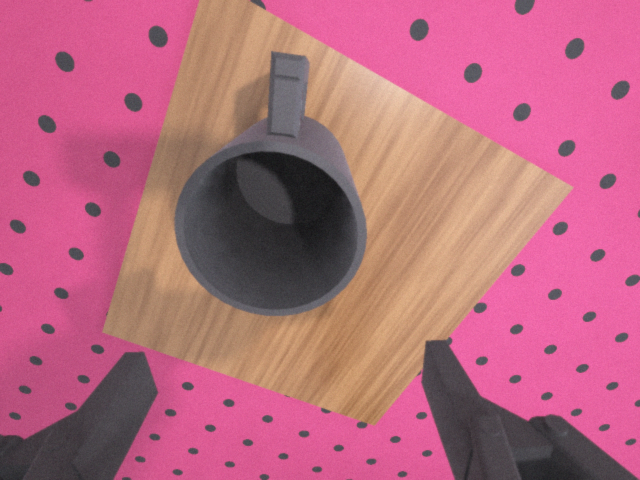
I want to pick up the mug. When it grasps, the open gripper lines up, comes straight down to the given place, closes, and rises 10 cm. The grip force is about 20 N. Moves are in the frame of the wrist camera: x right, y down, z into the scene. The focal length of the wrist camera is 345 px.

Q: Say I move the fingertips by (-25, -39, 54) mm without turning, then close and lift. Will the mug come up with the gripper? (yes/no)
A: no
